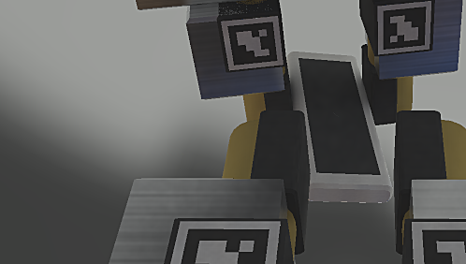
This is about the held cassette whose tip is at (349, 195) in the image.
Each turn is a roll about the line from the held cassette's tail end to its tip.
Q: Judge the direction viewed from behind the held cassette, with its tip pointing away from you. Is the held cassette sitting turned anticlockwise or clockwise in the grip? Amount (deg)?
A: Anticlockwise, 12 degrees
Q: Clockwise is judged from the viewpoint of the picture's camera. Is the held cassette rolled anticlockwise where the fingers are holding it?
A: No
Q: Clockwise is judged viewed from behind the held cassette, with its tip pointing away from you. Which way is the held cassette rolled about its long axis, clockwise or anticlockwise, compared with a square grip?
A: Anticlockwise
